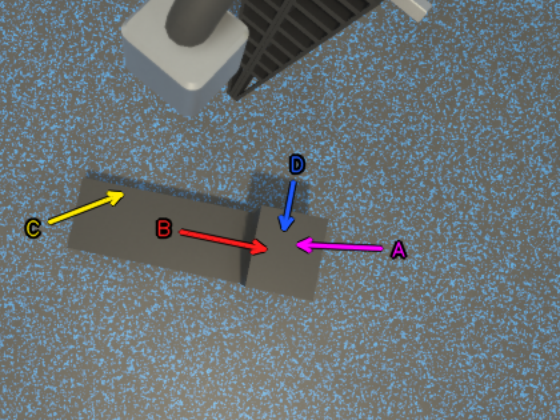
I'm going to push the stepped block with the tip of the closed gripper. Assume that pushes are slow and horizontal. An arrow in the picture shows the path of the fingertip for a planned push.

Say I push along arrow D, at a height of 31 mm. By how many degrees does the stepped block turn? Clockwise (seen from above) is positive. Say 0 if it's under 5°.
8
